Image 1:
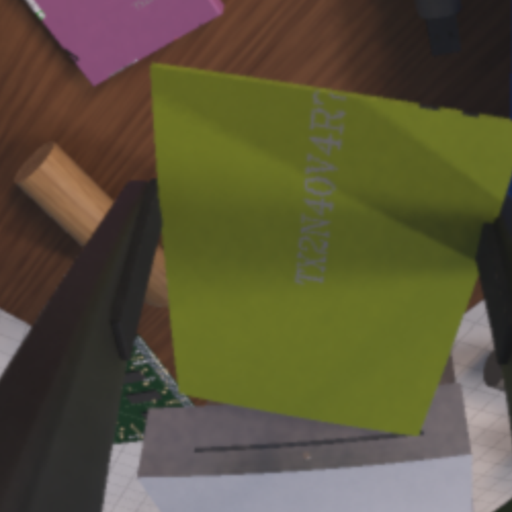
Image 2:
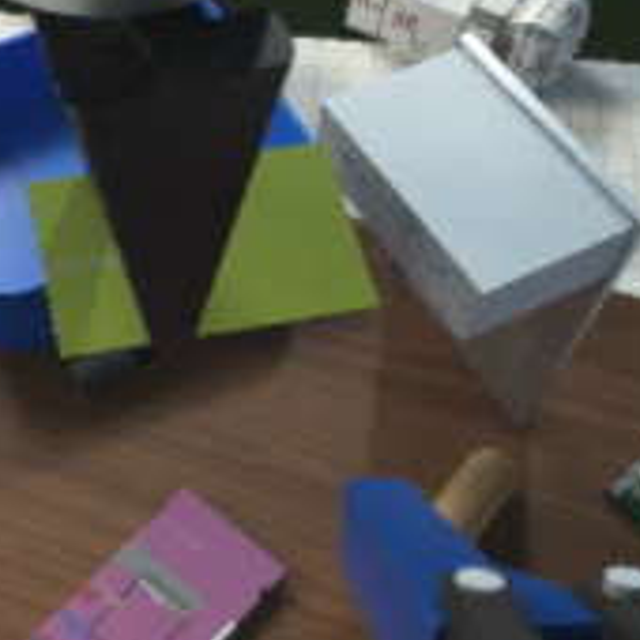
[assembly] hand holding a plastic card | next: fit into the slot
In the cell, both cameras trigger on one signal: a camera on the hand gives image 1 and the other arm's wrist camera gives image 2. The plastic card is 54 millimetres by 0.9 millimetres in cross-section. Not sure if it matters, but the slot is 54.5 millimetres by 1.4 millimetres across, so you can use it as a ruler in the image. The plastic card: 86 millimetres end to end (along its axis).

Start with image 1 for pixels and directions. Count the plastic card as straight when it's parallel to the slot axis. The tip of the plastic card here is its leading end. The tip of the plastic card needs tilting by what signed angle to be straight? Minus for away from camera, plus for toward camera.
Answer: +7°
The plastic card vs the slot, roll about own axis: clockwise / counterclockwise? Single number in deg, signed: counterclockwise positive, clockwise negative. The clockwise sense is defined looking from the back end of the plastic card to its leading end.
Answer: -9
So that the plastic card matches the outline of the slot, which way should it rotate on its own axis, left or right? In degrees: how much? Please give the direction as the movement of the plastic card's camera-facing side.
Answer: 9° right
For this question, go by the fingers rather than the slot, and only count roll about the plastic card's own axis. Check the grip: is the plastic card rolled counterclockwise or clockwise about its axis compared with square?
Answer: clockwise
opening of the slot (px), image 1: [306, 443]
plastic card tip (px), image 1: [297, 415]
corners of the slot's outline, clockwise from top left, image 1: [198, 447], [419, 430], [419, 435], [197, 452]
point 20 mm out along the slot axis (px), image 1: [290, 394]
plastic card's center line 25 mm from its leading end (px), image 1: [305, 351]
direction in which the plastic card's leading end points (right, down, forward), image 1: [-0.09, 0.76, 0.64]
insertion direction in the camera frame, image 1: [0.15, 0.80, 0.59]
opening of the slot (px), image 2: [388, 207]
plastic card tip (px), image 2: [351, 221]
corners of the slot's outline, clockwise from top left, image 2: [338, 144], [443, 271], [442, 274], [337, 148]
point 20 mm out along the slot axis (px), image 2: [326, 233]
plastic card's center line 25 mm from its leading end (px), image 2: [264, 234]
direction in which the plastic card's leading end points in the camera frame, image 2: [0.97, -0.18, 0.14]
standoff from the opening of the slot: 11.9 mm
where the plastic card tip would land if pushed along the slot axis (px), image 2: [388, 206]
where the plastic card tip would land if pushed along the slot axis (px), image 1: [307, 443]
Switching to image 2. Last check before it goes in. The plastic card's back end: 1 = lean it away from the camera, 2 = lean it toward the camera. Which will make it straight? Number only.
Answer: 2
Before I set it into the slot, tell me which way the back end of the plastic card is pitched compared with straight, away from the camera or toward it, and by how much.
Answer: Away from the camera by 5°
